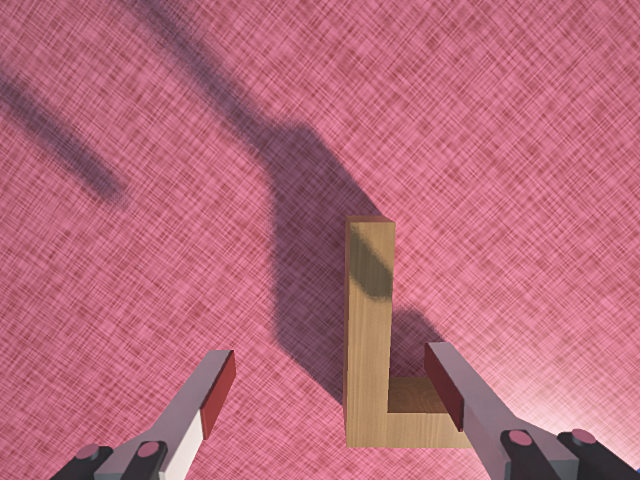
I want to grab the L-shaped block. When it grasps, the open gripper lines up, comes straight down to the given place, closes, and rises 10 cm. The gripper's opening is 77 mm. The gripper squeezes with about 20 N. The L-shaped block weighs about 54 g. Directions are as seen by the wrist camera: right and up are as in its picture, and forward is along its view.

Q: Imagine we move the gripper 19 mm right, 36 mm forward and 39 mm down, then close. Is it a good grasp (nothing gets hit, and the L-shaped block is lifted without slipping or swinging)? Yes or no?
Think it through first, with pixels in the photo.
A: Open fingertips: [289, 411] and [437, 406]
Their height above the table: 15 mm
Way in: a finger hits the L-shaped block at [449, 415].
Answer: No

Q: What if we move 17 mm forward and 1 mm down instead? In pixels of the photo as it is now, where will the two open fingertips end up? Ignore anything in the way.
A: [245, 350] and [411, 344]

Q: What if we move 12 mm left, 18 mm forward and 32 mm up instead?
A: [220, 279] and [384, 273]

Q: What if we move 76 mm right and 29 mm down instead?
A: [421, 432] and [612, 426]
